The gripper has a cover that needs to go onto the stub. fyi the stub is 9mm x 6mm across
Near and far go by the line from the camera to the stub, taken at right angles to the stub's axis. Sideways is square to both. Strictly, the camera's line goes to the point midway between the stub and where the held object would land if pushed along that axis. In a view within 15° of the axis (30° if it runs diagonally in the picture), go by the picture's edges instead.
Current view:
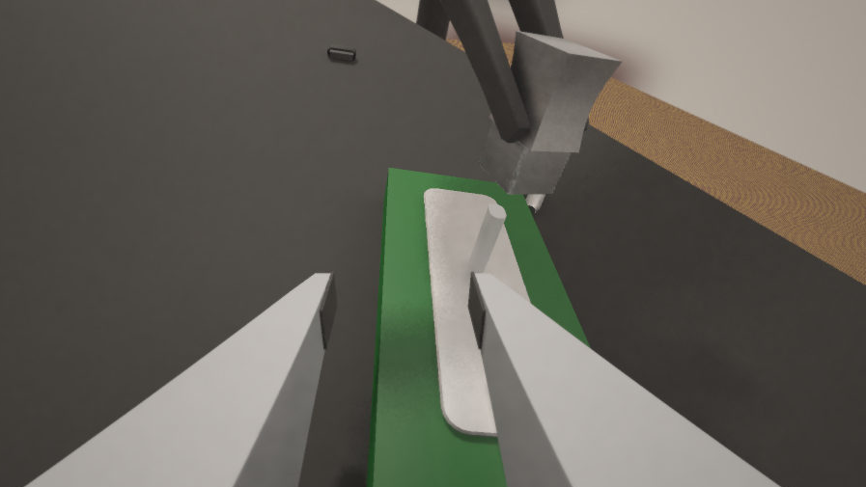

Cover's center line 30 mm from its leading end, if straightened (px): (550, 84)
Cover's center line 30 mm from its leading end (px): (551, 83)
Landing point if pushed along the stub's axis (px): (499, 217)
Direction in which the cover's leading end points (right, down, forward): [-0.18, 0.79, 0.59]

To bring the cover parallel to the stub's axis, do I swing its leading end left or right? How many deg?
0°

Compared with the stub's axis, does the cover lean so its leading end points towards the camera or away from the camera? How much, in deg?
Towards, 3°

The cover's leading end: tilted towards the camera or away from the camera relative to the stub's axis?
Towards

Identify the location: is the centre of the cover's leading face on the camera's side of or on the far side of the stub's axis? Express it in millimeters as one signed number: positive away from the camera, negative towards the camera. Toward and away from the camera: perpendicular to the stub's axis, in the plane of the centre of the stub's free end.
-3.6
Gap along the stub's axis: 15.6 mm
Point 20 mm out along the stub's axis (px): (516, 160)

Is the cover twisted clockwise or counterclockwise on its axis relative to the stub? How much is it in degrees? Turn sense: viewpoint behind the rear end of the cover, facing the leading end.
Counterclockwise, 18°

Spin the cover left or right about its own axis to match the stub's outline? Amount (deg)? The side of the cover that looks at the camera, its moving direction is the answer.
Left, 18°
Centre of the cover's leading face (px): (514, 178)

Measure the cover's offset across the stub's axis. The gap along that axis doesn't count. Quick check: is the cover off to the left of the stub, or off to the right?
It's off to the right.

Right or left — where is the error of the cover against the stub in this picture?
Right
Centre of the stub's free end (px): (497, 211)
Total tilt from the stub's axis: 3°
